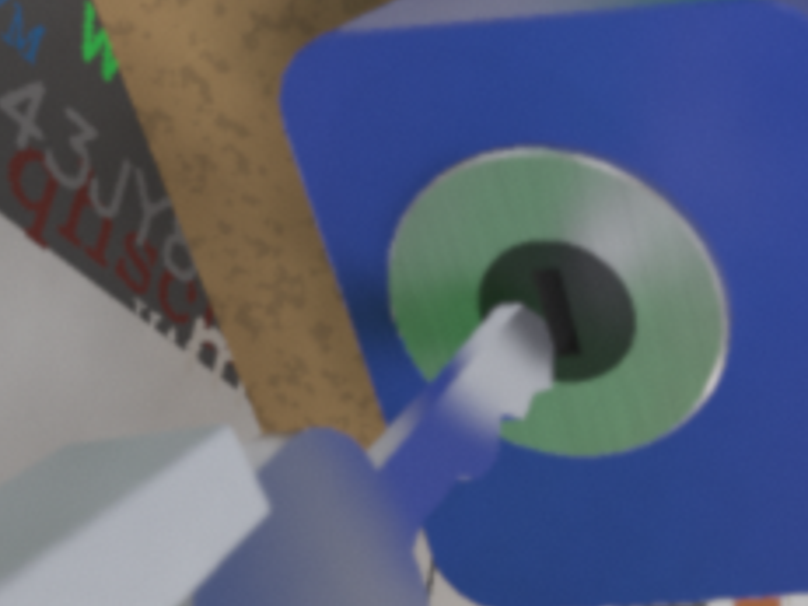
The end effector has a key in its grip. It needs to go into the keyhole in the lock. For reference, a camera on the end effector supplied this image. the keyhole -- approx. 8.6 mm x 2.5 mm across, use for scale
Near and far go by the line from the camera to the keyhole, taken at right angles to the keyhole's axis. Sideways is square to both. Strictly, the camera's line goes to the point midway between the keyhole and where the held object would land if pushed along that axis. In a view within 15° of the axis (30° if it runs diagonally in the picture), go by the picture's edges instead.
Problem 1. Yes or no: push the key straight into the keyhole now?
No. Turn the key 3 degrees clockwise, as seen from its back end. Then slide it straight in.
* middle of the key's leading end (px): [537, 334]
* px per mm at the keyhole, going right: 11.8
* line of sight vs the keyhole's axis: 31 degrees
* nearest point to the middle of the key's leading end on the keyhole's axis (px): [538, 335]
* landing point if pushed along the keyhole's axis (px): [555, 311]
